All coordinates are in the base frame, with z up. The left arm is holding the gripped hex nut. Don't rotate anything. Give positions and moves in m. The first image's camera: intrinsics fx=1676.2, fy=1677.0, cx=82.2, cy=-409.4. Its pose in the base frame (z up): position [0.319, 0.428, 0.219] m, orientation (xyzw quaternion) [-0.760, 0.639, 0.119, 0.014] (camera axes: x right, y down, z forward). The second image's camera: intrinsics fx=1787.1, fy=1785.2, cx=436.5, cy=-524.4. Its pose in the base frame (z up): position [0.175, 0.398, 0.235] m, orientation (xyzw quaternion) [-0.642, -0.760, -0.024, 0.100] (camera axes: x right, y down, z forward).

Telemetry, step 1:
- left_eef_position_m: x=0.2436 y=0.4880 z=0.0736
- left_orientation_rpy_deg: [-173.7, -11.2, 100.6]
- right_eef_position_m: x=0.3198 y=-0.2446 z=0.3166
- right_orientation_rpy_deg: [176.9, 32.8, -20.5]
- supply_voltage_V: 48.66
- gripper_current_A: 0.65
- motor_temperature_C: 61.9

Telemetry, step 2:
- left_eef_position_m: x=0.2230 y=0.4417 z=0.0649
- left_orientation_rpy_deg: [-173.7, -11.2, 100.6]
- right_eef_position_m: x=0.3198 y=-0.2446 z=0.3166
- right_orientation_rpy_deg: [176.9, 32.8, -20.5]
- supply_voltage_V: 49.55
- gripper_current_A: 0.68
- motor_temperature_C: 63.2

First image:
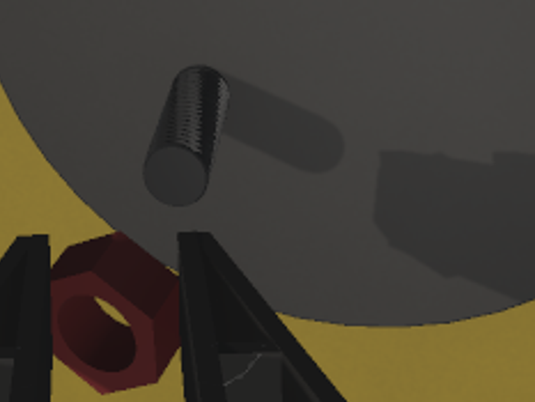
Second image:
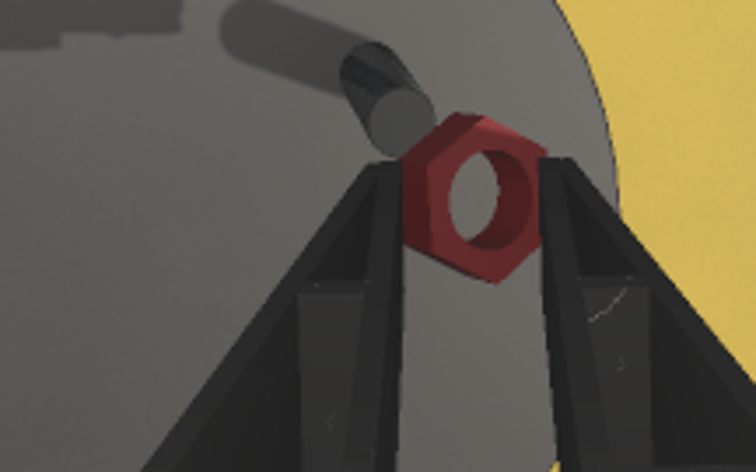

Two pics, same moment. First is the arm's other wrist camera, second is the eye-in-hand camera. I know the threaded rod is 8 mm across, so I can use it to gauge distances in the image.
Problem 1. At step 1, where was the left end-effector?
x=0.2436 y=0.4880 z=0.0736

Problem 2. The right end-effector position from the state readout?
x=0.3198 y=-0.2446 z=0.3166

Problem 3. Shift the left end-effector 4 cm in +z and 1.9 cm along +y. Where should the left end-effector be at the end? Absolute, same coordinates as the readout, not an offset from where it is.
x=0.2230 y=0.4607 z=0.1049

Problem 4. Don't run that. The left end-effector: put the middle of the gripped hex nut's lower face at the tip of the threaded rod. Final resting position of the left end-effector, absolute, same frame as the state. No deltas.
x=0.2231 y=0.4404 z=0.0396
